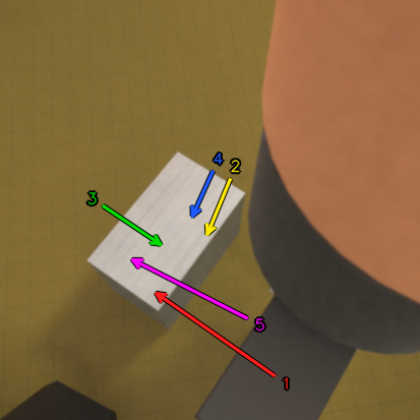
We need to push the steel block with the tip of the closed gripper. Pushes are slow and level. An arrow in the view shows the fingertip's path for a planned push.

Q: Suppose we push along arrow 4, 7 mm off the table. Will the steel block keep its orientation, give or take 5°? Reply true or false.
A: true

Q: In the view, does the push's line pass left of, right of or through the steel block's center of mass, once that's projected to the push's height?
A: Through it

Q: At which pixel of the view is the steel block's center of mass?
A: (173, 244)

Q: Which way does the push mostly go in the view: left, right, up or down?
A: down

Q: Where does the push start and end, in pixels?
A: From (212, 171) to (192, 215)
